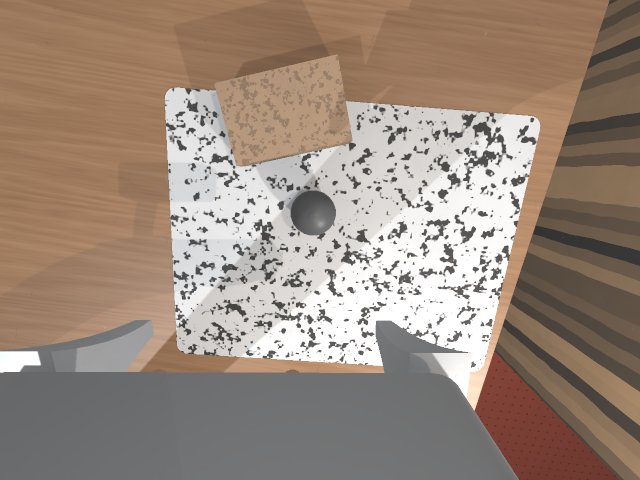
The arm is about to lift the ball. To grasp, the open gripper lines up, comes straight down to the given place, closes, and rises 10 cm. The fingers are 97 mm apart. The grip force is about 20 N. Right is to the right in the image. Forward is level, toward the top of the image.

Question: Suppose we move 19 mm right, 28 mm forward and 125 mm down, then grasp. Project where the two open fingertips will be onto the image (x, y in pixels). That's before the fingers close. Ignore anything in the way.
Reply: (255, 217) and (370, 218)

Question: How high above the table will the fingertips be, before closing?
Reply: 20 mm

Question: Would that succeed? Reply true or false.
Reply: true
